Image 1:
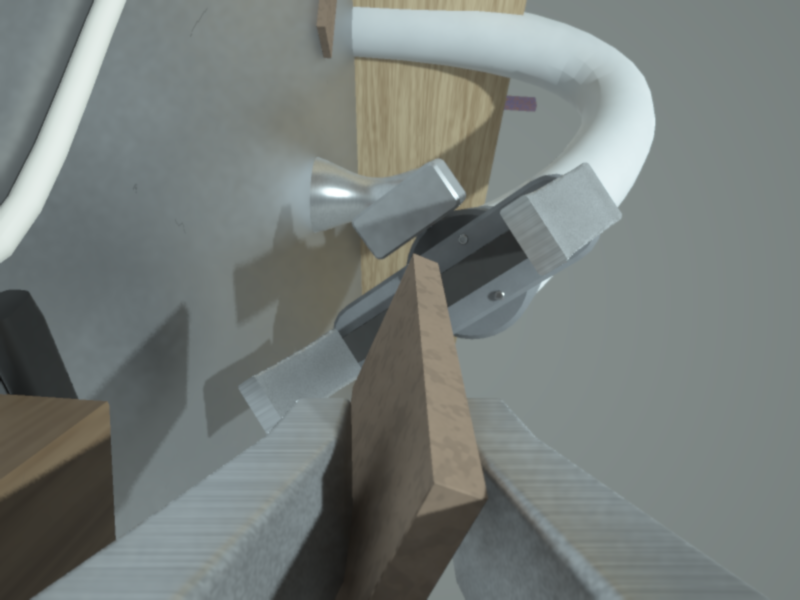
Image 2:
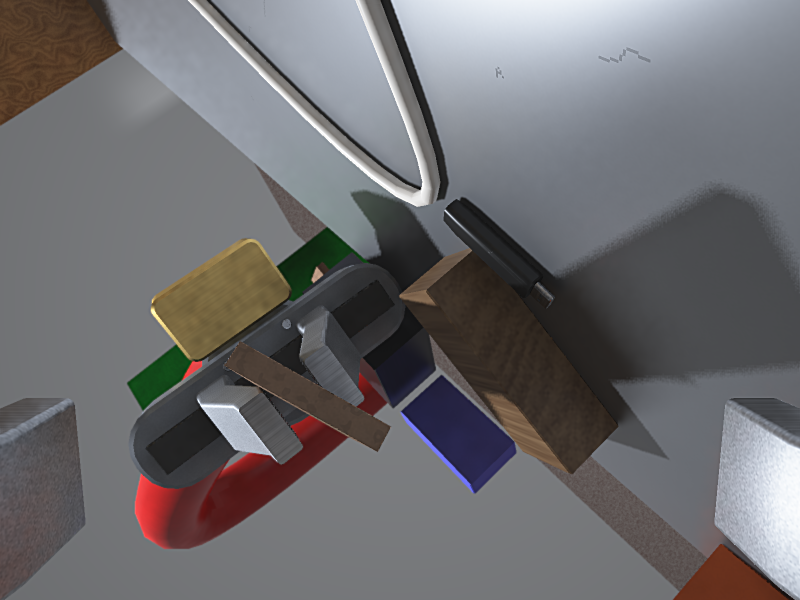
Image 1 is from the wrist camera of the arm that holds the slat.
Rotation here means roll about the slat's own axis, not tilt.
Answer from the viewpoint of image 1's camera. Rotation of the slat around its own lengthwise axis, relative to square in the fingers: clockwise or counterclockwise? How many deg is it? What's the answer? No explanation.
23.1° clockwise

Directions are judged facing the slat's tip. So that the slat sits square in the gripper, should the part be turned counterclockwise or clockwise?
Clockwise
